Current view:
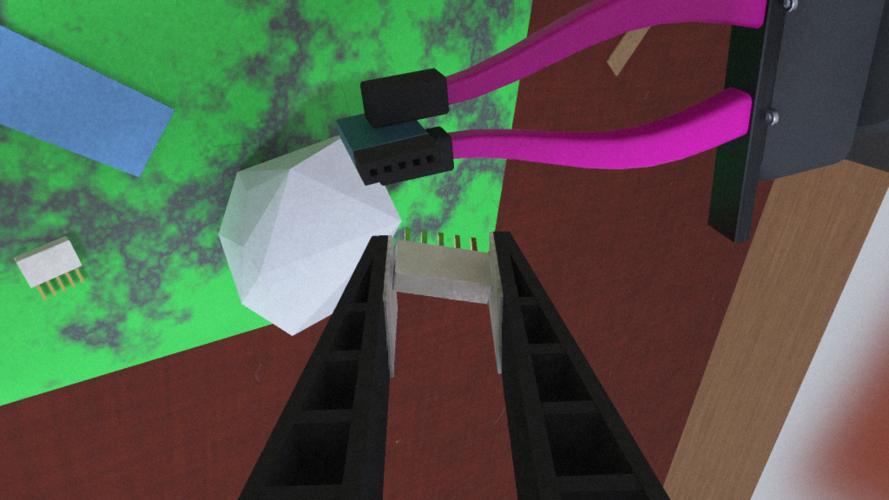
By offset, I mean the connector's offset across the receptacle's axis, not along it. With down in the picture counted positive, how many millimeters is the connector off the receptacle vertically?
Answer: 5.5 mm

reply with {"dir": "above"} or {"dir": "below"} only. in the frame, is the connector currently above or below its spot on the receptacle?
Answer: {"dir": "below"}

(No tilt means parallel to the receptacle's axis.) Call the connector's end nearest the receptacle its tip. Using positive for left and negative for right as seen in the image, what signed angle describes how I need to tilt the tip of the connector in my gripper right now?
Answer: 16.0°

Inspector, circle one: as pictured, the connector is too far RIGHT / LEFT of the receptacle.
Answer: Right

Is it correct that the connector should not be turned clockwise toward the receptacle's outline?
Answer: Yes

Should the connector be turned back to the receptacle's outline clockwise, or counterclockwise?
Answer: counterclockwise

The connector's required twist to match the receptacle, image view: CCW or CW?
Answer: CCW

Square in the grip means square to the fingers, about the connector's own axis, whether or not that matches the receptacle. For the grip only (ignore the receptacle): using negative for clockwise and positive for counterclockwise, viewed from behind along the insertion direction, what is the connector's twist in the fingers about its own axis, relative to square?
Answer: -12.0°

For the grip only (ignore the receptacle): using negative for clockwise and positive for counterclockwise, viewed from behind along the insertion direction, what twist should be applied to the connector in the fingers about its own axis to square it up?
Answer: 12.0°

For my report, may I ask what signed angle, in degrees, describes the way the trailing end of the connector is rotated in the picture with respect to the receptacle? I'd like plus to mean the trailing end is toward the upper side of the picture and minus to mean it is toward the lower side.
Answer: -2.1°

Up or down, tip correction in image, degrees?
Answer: Down 2.1°
